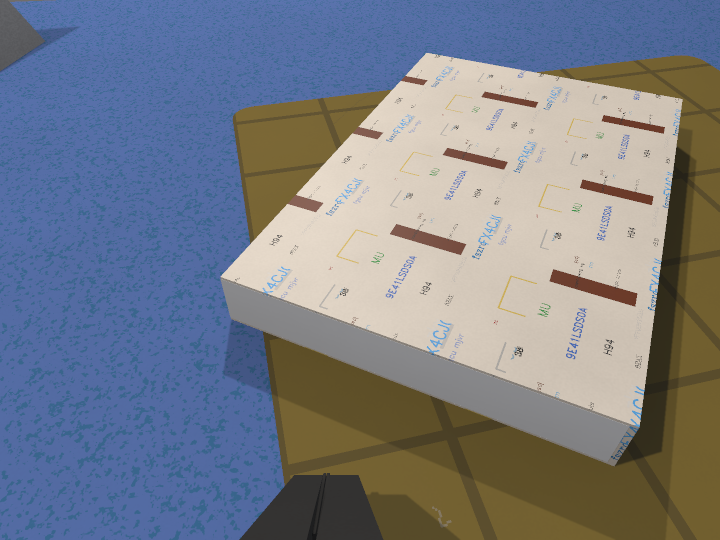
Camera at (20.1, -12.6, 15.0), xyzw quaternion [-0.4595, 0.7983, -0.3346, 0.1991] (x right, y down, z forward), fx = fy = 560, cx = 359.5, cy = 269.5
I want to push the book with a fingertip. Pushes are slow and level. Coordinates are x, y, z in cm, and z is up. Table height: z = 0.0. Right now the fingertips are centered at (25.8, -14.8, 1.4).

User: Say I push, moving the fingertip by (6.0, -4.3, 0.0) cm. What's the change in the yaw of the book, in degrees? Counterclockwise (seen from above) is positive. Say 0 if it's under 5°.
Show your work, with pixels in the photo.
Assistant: The push goes from (326, 496) to (357, 281).
In the photo, it goes mostly up.
The center of mass is at (490, 192). Projected to the push's height, it's at (491, 185).
The push's line passes left of the center of mass.
Pushing up, left of the center of mass, turns it clockwise.
Answer: -7

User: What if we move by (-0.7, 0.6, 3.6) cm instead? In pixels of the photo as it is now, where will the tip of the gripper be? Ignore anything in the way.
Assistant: (305, 462)
